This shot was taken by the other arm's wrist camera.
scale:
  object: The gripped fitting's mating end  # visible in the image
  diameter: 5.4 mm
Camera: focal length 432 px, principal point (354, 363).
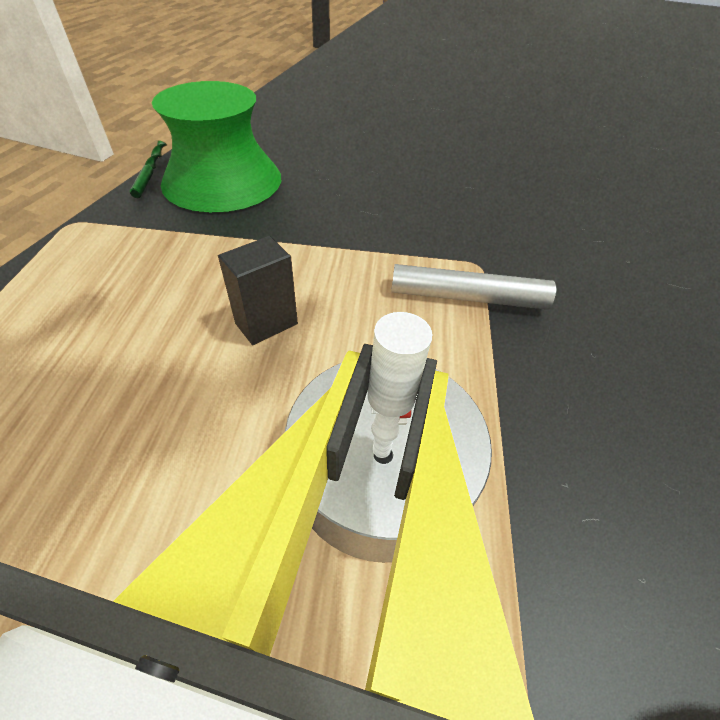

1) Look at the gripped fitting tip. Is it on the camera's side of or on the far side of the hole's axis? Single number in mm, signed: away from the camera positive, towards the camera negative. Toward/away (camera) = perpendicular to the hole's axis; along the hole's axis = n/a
1.2
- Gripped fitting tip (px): (381, 450)
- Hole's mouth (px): (383, 454)
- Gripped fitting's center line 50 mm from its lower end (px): (402, 335)
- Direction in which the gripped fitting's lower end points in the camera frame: [-0.04, 0.63, 0.78]
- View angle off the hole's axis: 28°
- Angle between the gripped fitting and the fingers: 90°

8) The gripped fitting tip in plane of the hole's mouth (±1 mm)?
Yes
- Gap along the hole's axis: 0.5 mm
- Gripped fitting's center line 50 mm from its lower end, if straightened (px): (400, 335)
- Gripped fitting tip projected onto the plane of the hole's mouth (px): (381, 450)
